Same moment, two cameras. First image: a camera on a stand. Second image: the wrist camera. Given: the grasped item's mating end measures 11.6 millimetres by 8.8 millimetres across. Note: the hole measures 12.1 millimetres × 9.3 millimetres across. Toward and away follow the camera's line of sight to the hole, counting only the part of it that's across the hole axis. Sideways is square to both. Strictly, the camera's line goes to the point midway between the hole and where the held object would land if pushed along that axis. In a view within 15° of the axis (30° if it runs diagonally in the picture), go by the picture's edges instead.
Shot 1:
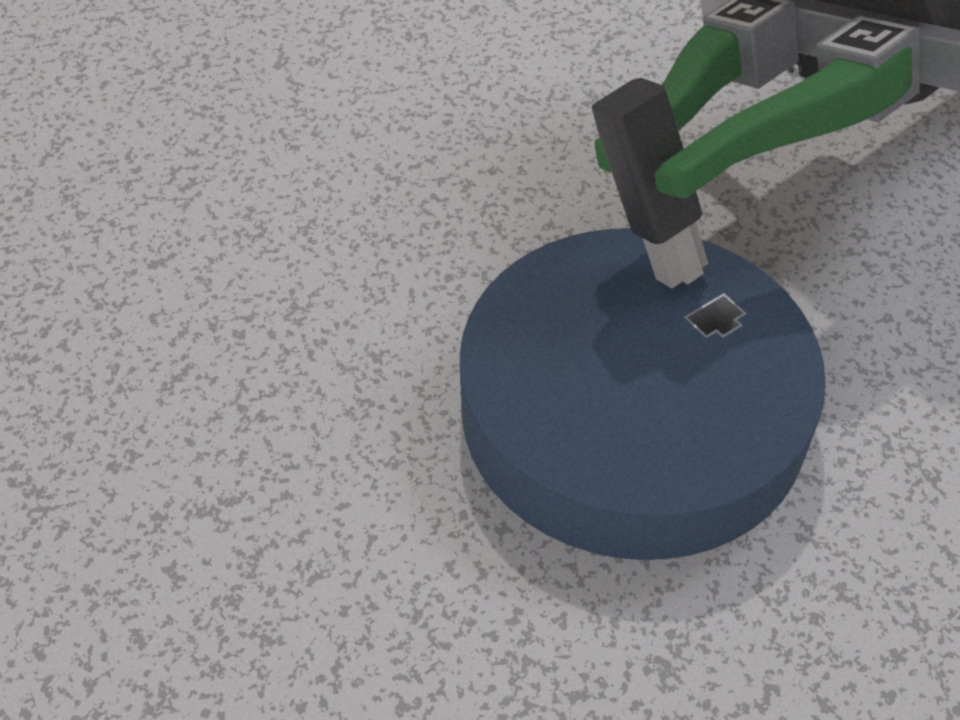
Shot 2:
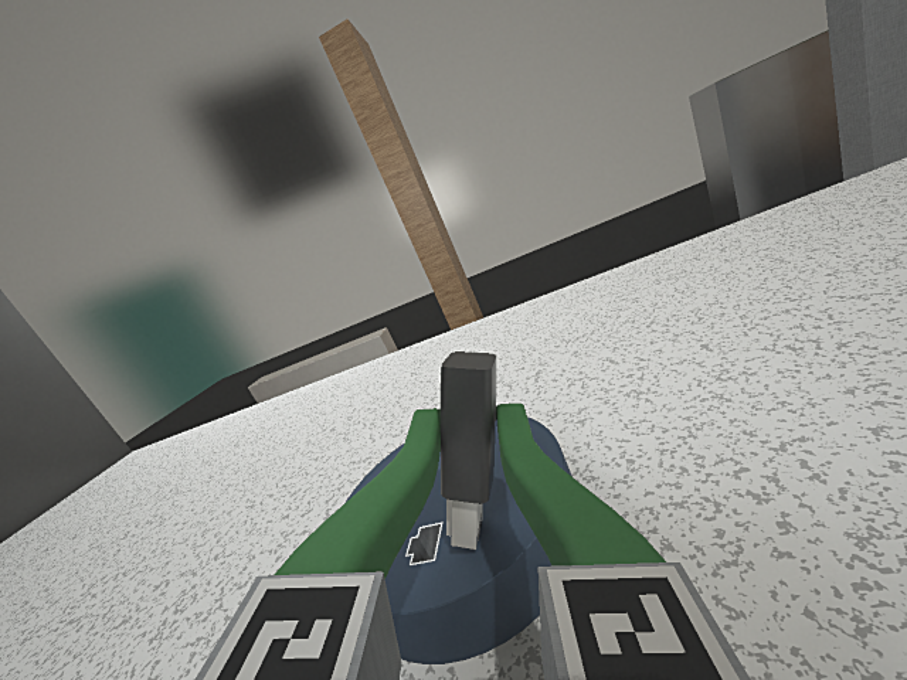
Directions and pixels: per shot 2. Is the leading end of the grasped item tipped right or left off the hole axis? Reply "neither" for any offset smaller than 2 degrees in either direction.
Left
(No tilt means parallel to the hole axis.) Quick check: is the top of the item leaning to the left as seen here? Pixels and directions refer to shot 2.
No.
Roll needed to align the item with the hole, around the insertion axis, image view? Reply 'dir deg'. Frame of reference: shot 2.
ccw 2.7
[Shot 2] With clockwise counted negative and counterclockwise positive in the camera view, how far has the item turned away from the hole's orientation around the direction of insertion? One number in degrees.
-2.7°
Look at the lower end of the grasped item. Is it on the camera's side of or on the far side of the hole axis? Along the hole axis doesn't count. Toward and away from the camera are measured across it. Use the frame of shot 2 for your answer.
Camera's side
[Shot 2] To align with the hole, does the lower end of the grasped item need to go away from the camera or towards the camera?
Away
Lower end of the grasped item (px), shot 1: [682, 272]
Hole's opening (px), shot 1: [715, 315]
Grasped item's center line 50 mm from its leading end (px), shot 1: [627, 98]
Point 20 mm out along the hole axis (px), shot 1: [727, 259]
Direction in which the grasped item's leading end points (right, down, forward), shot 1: [0.35, 0.74, 0.58]
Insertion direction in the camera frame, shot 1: [0.01, 0.61, 0.79]
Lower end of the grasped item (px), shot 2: [467, 532]
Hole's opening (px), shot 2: [426, 543]
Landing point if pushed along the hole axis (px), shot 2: [470, 538]
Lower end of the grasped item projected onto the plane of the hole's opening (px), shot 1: [681, 277]
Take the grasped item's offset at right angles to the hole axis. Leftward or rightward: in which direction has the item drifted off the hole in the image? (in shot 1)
Leftward
